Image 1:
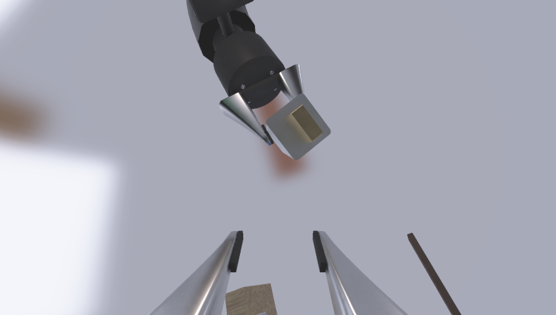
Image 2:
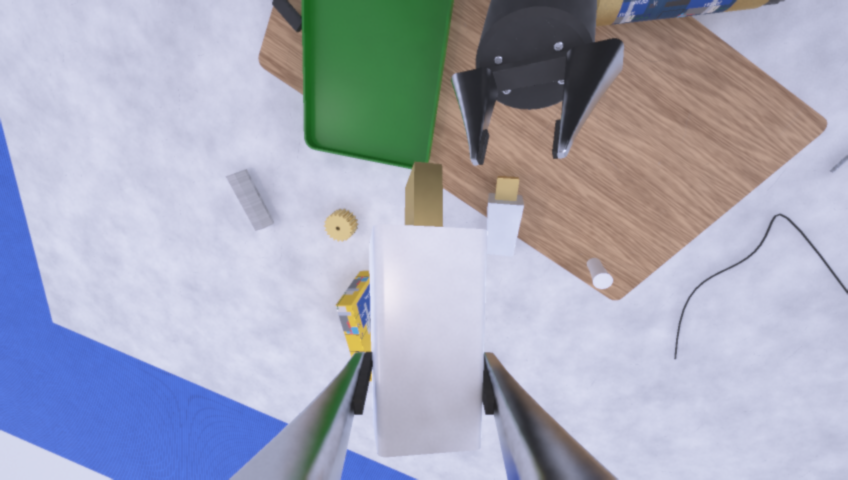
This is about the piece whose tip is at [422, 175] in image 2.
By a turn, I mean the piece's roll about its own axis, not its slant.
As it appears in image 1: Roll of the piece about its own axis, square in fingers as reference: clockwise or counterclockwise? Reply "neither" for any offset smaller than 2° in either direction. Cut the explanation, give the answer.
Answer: counterclockwise
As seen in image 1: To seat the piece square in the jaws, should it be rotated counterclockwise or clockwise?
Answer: clockwise
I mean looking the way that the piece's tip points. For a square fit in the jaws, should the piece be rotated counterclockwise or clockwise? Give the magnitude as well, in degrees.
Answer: counterclockwise, 11°
